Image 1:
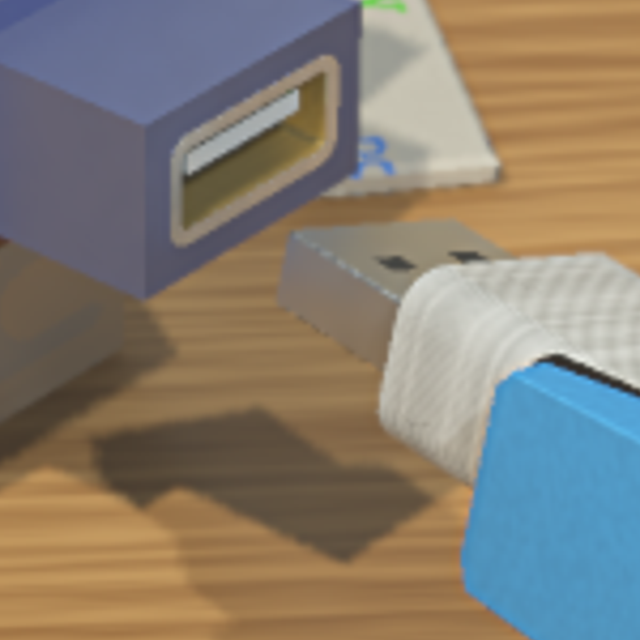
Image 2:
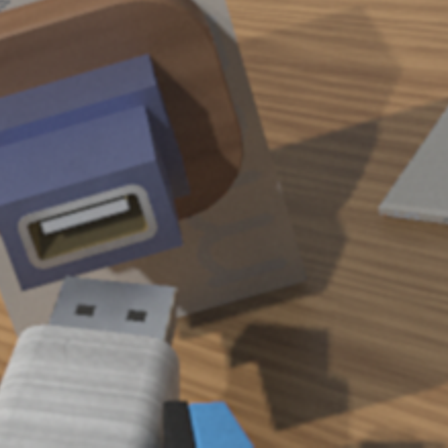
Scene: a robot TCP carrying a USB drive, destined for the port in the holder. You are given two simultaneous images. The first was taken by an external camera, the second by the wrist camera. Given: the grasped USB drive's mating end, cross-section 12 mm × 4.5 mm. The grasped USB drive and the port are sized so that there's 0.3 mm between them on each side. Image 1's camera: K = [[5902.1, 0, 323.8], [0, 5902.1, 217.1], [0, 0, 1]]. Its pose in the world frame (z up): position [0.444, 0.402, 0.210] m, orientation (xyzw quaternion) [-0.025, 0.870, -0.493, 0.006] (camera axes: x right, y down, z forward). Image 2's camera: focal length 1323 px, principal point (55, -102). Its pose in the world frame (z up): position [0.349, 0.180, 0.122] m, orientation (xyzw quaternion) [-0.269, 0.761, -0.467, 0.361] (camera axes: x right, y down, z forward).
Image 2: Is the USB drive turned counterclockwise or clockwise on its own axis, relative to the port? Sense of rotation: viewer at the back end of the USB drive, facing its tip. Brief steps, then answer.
Across its tip, its midline runs from (65, 292) to (177, 304)
Matched to the port, that would run from (68, 305) to (175, 291)
So it's rolled about 15° clockwise
Answer: Clockwise

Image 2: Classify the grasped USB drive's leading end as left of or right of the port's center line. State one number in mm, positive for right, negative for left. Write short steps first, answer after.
Tip at (121, 298), port at (87, 226)
Gap along the axis ≈ 6.6 mm
Pushed straight in, it lands at (116, 262)
Its miss has a component of 24.3 px right
Scale that way ≈ 9.11 px/mm
Offset = 24.3 / 9.11 = 2.7 mm
Answer: 2.7

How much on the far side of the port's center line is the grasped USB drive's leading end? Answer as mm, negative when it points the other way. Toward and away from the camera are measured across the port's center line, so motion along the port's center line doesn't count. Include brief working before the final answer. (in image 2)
Image 2: tip at (121, 298), port at (87, 226)
Image 1: tip at (363, 259), port at (254, 149)
Let g be the gap along the axis, d the offset away from image 2's camera, and s the offset to the right in image 2
s ≈ 2.7 mm
In image 2 it looks 7.7 mm out along the axis: 0.53 g + 0.85 d - 0.01 s = 7.7
In image 1 it looks 8.0 mm out along the axis: 0.83 g + 0.24 d + 0.5 s = 8.0
Solving: g = 6.6 mm, d = 5.0 mm
Answer: 5.0

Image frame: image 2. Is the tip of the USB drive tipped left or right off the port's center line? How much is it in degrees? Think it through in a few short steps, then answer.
Tip at (121, 298)
20 mm back along its center line: (83, 428)
If it were straight, that would be at (138, 428)
The difference has a component of 55.1 px left
At about 10.93 px/mm, that's 55.1 / 10.93 = 5.0 mm
Its back end leans asin(5.0 / 20) = 14° that way, so its tip points right
Answer: 14 deg right
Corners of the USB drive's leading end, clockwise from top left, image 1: (287, 228), (454, 216), (438, 290), (271, 303)
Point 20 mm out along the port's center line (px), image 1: (538, 271)
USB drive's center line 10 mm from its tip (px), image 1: (472, 328)
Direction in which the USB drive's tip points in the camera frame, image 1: [-0.59, -0.37, 0.72]
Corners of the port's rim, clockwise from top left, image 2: (25, 223), (136, 191), (149, 230), (39, 262)
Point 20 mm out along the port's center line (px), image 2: (99, 341)
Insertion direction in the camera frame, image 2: [-0.03, -0.31, 0.95]
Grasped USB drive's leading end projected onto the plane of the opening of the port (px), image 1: (273, 219)

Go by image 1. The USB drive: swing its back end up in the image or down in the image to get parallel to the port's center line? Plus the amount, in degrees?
6 deg up
